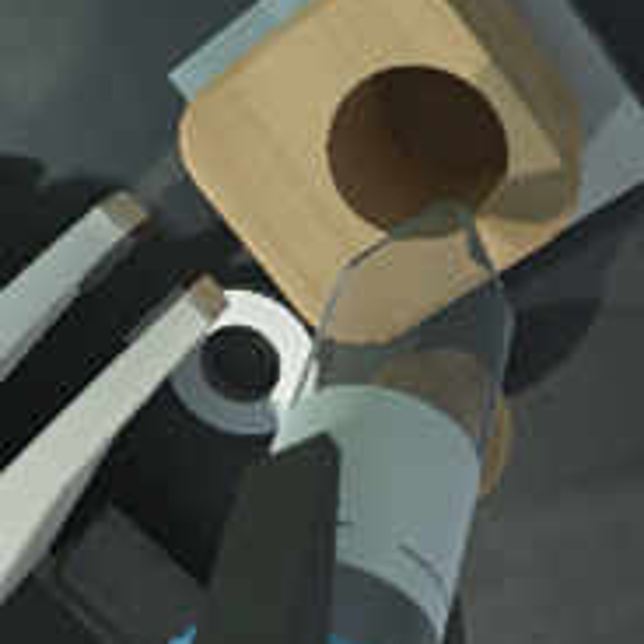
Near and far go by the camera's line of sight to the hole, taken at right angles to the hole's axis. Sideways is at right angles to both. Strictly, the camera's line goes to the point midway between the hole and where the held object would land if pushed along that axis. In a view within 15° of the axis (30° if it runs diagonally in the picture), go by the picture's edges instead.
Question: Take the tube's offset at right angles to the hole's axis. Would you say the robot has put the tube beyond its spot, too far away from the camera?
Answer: Yes
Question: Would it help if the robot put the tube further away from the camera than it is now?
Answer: No
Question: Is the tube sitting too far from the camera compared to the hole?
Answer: Yes
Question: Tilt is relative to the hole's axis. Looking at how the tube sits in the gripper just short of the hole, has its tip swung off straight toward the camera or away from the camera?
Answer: Its tip has swung 20° toward the camera.
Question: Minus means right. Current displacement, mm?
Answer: -8 mm
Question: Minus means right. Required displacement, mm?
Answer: 8 mm
